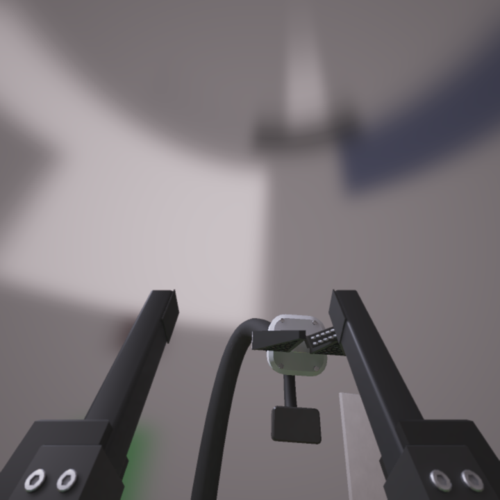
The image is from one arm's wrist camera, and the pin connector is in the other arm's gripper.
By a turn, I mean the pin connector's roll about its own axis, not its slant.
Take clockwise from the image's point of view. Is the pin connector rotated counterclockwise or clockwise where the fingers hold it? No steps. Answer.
Counterclockwise

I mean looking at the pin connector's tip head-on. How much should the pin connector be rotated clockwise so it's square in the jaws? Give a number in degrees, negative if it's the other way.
+23

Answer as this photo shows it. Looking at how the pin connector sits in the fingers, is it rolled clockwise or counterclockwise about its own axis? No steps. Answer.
Counterclockwise

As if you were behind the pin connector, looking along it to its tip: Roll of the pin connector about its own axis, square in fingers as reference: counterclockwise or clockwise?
Clockwise
